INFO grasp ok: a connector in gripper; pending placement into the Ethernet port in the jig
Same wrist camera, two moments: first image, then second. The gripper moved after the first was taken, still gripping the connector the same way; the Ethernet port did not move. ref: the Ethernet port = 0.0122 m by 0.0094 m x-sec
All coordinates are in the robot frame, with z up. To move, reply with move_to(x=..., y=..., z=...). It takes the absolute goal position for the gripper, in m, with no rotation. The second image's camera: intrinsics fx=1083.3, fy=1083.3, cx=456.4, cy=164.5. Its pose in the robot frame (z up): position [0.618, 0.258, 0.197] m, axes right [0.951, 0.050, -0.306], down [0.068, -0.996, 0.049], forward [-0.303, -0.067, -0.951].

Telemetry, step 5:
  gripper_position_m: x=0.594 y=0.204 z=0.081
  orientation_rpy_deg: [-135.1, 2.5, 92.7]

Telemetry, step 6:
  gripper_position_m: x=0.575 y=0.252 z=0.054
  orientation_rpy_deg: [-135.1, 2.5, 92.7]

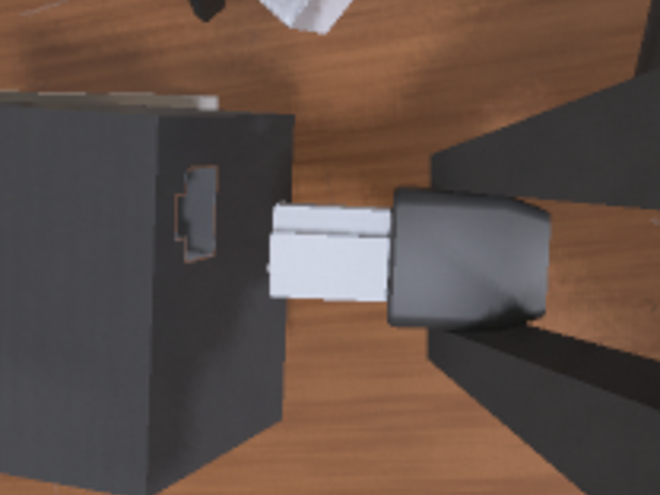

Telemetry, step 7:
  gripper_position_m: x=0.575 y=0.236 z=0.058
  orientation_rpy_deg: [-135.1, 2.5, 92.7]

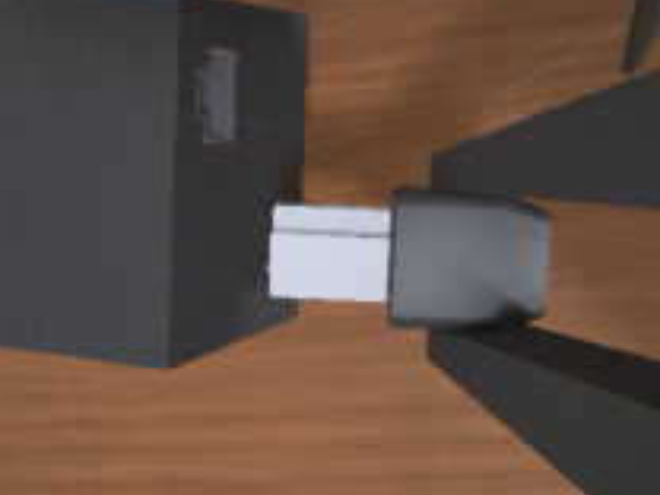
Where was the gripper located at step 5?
x=0.594 y=0.204 z=0.081
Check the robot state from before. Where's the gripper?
x=0.575 y=0.236 z=0.058
